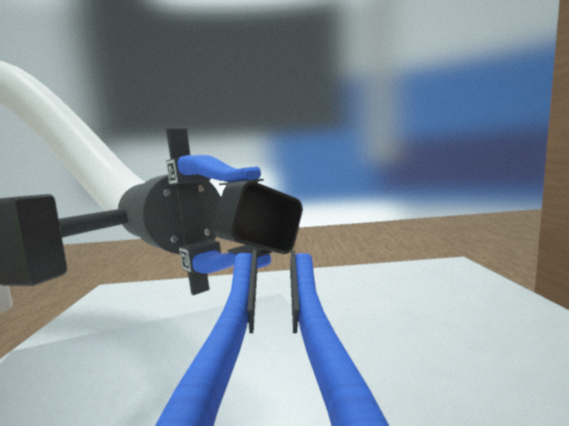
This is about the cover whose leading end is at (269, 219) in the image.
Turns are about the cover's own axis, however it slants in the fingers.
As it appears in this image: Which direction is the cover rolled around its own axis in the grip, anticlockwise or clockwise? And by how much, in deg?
clockwise, 25°

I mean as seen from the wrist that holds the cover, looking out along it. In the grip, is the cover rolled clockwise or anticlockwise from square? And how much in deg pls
anticlockwise, 25°

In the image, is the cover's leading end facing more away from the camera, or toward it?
toward
